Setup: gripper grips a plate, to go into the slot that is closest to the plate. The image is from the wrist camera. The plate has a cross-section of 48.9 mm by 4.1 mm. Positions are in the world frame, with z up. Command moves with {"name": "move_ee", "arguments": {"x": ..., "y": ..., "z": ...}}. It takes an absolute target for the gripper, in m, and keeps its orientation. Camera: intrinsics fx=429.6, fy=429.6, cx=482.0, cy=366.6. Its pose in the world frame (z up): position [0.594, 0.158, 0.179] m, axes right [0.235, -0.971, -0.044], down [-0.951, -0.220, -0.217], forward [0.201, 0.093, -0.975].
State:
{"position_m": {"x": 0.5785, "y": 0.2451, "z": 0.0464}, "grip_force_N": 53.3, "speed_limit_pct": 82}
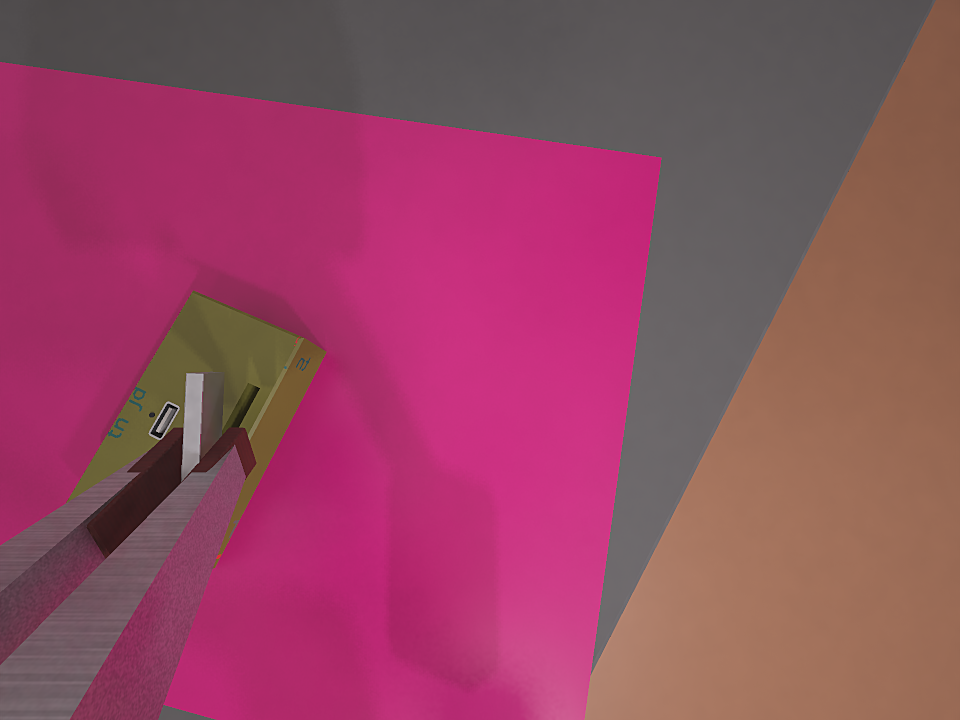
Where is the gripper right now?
{"x": 0.5785, "y": 0.2451, "z": 0.0464}

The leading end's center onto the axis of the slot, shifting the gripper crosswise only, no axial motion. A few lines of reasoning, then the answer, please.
Now at {"x": 0.5785, "y": 0.2451, "z": 0.0464}
Move by {"x": -0.0024, "y": 0.0016, "z": 0.0000}
x: 0.5785 - 0.0024 = 0.5761
y: 0.2451 + 0.0016 = 0.2467
z: 0.0464 + 0.0000 = 0.0464
So: {"name": "move_ee", "arguments": {"x": 0.5761, "y": 0.2467, "z": 0.0464}}
